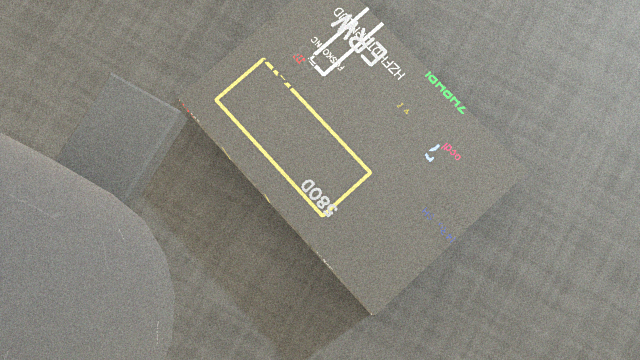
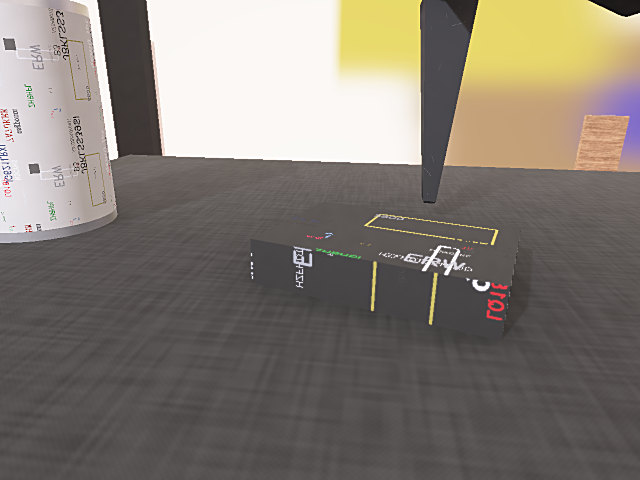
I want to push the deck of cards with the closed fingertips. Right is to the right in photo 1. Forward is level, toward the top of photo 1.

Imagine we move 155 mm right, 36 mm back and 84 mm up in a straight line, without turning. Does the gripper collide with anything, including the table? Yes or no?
No
